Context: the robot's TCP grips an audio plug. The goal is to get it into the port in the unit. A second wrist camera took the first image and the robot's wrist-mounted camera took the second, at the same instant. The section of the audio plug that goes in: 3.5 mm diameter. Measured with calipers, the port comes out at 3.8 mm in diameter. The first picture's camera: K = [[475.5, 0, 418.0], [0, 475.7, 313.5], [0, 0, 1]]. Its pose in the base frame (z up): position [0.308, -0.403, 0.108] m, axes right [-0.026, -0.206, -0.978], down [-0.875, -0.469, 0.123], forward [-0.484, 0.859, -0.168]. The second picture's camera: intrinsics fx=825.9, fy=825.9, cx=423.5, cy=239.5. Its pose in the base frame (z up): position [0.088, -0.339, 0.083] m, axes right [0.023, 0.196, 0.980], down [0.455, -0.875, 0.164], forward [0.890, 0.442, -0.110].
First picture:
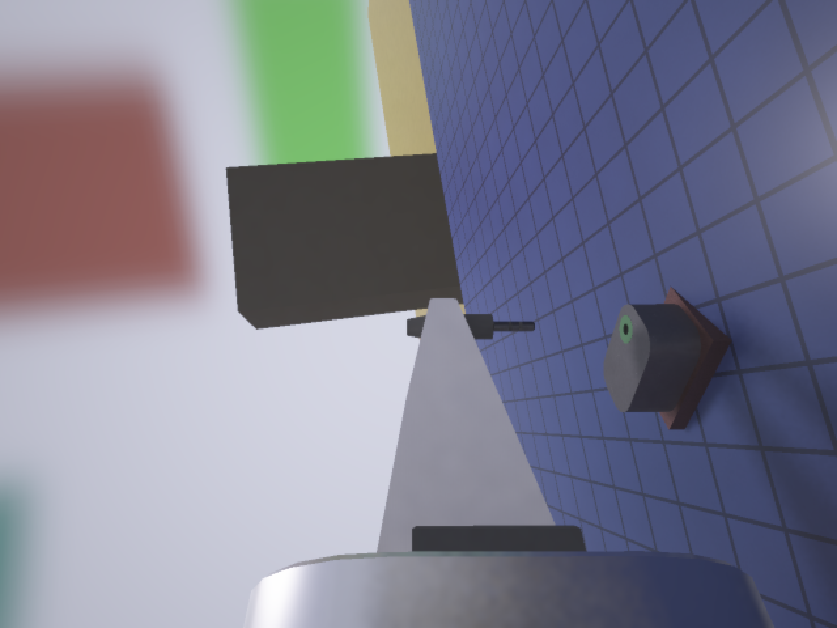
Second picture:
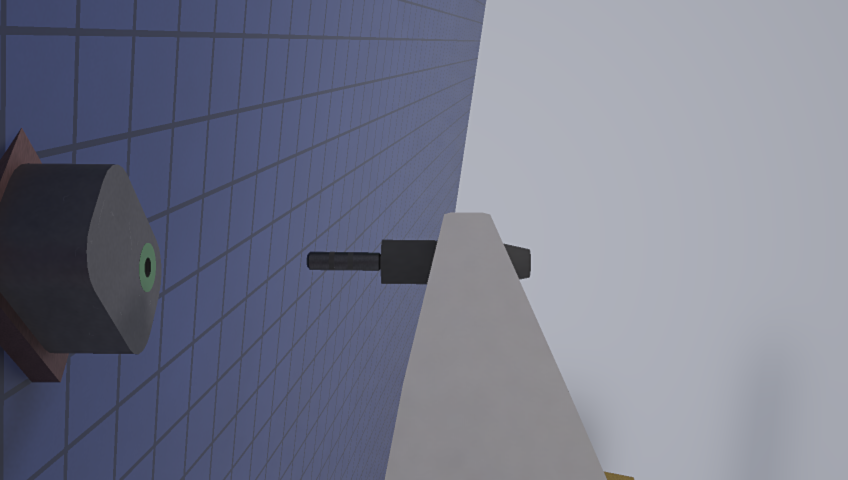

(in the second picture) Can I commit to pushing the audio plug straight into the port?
No. Move the audio plug 0.2 cm toward the bottom of the picture and 0.1 cm toward the viewer. Then push it straight in.
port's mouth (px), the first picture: (625, 329)
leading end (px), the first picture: (534, 326)
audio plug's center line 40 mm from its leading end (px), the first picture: (412, 327)
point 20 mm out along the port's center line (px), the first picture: (564, 329)
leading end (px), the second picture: (307, 260)
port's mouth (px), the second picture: (147, 267)
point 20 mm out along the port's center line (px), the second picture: (254, 268)
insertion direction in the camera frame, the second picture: [-1.00, -0.01, 0.00]
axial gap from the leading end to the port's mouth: 3.0 cm
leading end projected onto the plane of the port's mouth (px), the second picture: (149, 258)
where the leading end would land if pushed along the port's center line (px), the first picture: (623, 325)
